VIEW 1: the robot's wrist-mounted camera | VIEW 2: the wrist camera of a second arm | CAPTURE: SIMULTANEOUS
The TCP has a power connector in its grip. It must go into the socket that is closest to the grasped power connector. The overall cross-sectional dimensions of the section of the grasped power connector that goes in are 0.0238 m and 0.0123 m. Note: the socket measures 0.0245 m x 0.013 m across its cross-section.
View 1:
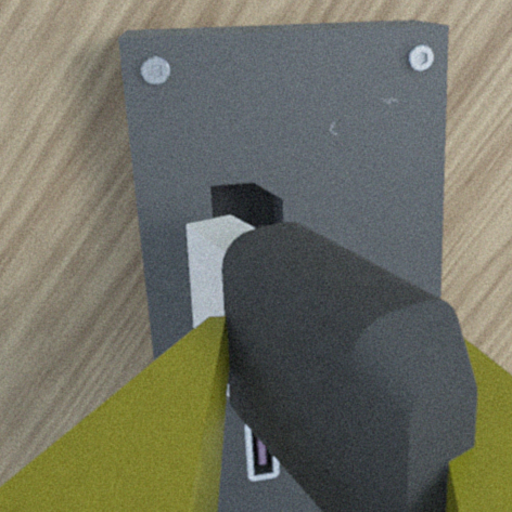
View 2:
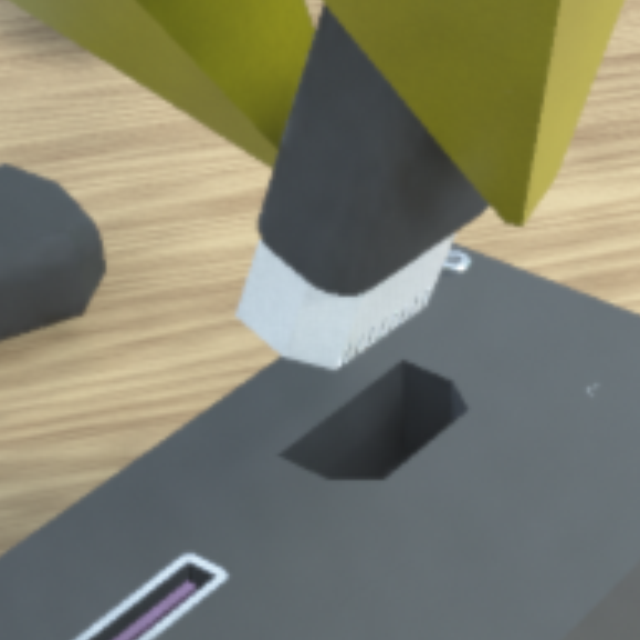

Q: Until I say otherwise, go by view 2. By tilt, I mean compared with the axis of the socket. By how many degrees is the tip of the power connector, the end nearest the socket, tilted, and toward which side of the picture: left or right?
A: 16.4° to the left
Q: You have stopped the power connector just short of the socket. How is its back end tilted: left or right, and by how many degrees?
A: Right, 16.4°
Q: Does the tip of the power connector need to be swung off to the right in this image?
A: Yes.
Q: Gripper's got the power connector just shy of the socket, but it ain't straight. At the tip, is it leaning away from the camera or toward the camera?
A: Away
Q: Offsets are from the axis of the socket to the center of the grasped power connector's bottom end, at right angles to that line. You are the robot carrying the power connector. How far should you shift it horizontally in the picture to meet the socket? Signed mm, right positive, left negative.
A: +4.5 mm
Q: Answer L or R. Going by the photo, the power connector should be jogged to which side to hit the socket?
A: R
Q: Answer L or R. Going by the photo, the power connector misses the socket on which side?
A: L
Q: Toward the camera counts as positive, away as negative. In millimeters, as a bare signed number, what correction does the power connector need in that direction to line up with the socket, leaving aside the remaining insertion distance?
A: 3.1
